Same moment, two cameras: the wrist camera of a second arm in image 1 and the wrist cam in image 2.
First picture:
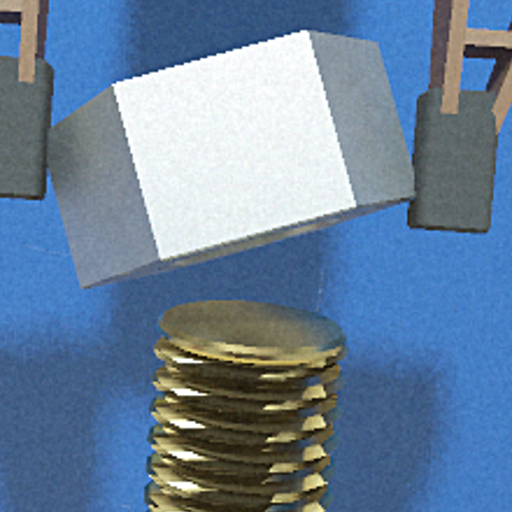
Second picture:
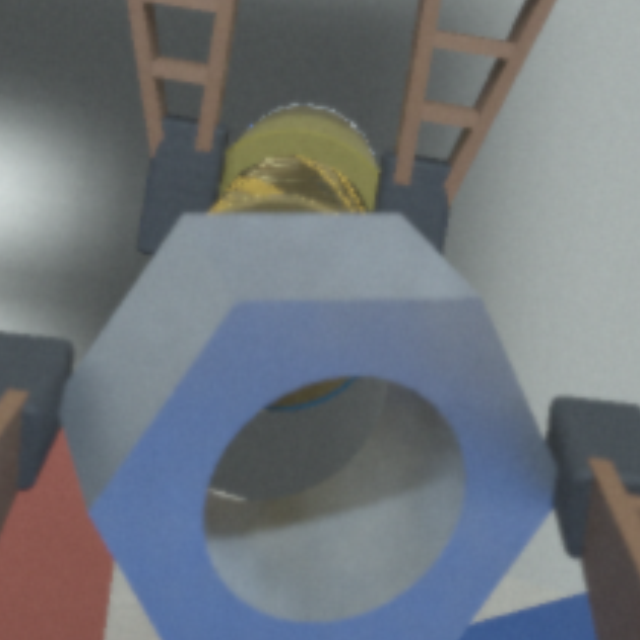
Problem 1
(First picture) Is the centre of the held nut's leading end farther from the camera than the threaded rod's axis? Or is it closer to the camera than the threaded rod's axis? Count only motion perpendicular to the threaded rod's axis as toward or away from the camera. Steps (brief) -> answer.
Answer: Leading end at (250, 244), threaded rod at (252, 322)
Gap along the axis ≈ 8.2 mm
Pushed straight on, it lands at (245, 307)
Its miss has a component of 14.9 px farther from the camera
Scale that way ≈ 1.98 px/mm
Offset = 14.9 / 1.98 = 7.5 mm
=> Farther
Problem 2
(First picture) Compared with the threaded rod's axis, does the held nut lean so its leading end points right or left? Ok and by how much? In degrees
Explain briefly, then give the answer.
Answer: Leading end at (250, 244)
20 mm back along its center line: (208, 92)
If it were straight, that would be at (263, 84)
The difference has a component of 55.3 px left
At about 8.04 px/mm, that's 55.3 / 8.04 = 6.9 mm
Its rear end leans asin(6.9 / 20) = 20° that way, so its leading end points right
=> 20° right
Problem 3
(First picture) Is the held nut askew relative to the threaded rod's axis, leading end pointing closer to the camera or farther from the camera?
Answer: Closer
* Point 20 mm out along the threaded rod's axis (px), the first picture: (266, 158)
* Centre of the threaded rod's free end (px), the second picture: (277, 303)
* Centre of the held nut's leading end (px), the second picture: (273, 392)
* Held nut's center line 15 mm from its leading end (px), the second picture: (318, 469)
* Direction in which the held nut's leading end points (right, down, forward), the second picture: [-0.23, -0.24, 0.94]
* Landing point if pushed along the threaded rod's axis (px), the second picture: (276, 375)
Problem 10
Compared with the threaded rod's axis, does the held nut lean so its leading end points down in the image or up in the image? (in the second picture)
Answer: Up
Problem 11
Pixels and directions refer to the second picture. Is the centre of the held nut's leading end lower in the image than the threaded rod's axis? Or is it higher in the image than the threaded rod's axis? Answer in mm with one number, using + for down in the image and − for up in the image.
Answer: 7.6
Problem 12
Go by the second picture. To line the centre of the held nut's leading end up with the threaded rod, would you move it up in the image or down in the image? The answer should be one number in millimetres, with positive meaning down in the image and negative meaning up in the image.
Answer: -7.6
